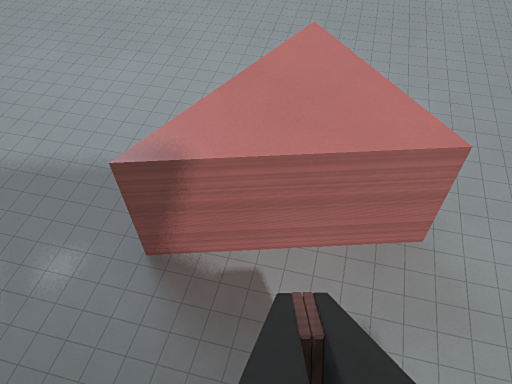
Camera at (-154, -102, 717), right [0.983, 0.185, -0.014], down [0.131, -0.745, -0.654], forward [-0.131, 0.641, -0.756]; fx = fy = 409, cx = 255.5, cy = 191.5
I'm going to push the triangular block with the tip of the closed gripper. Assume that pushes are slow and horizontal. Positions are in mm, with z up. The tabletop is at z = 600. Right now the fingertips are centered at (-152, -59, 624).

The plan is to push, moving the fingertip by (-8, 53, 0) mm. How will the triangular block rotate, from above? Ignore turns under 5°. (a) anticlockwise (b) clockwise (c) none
c
